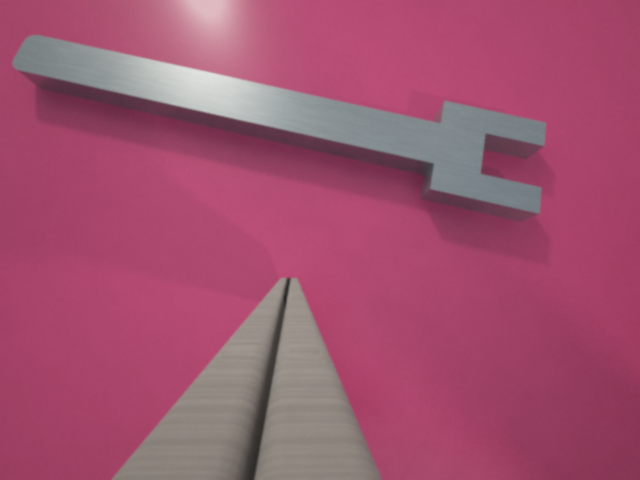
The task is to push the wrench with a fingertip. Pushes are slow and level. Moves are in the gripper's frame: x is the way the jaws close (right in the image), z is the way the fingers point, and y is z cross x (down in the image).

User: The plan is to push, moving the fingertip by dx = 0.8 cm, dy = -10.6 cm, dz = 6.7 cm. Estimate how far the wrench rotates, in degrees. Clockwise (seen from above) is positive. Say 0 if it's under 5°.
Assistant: -21

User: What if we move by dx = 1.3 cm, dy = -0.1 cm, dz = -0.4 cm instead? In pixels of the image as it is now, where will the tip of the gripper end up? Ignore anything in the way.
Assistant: (321, 298)
